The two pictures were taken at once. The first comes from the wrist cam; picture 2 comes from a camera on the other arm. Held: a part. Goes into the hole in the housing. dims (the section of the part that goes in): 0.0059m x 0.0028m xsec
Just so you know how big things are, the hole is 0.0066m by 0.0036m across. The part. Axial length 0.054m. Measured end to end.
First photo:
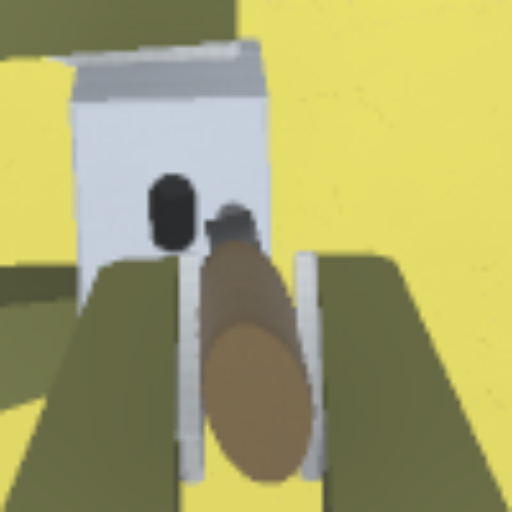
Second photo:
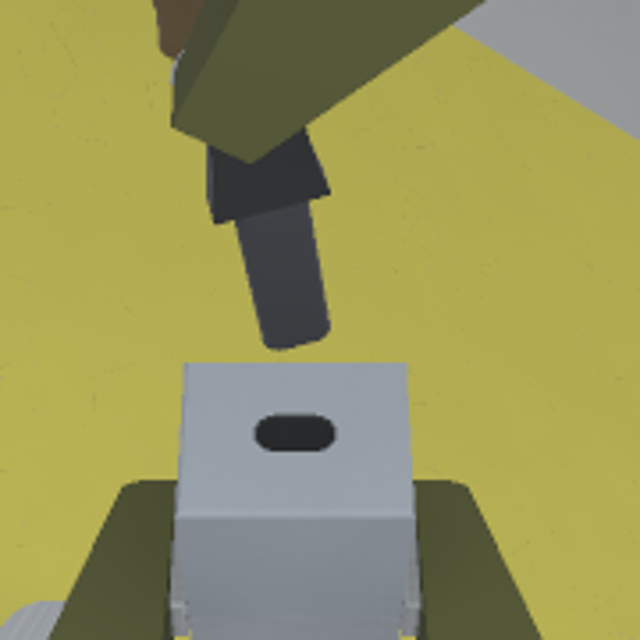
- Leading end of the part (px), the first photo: (237, 237)
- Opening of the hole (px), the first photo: (173, 213)
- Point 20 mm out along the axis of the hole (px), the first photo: (172, 291)
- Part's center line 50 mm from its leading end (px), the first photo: (255, 386)
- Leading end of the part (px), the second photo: (296, 334)
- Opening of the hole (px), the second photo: (295, 433)
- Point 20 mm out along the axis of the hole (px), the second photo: (295, 264)
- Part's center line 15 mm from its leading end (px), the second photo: (269, 200)
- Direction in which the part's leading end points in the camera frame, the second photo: [0.14, 0.55, 0.82]
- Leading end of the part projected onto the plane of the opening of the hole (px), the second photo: (296, 385)
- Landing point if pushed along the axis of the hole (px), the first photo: (235, 213)
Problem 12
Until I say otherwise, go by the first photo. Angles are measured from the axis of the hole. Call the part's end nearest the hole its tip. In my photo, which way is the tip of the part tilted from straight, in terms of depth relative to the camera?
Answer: Away from the camera
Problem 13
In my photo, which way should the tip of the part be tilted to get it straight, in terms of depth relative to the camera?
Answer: Toward the camera
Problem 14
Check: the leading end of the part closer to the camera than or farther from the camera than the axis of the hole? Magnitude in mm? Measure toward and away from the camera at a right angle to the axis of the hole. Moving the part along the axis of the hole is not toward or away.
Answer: Farther, 0.2 mm
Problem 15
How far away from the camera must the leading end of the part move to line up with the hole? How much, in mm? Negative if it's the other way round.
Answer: -0.2
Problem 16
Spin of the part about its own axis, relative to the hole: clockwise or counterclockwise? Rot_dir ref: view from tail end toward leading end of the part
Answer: Counterclockwise
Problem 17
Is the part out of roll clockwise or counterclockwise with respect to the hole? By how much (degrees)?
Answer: Counterclockwise, 13 degrees
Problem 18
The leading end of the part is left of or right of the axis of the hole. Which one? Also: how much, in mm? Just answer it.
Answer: Right, 5.3 mm
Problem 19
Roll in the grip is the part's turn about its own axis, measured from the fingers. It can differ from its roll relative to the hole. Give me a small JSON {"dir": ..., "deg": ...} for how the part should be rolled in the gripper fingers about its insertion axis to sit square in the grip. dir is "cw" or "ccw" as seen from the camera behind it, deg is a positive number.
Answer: {"dir": "cw", "deg": 13}
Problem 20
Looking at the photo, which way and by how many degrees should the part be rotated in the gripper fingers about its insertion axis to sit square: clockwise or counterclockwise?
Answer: clockwise, 13°
